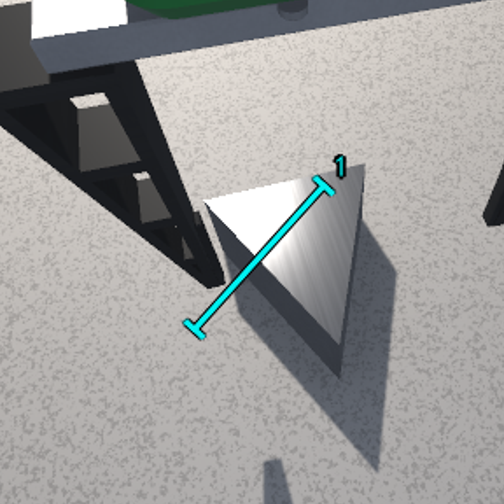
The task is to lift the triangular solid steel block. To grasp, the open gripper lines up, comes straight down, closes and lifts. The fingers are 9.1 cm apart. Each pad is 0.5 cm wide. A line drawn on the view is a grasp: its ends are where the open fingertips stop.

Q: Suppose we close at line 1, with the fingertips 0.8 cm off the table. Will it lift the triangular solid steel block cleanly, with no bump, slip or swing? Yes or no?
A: No
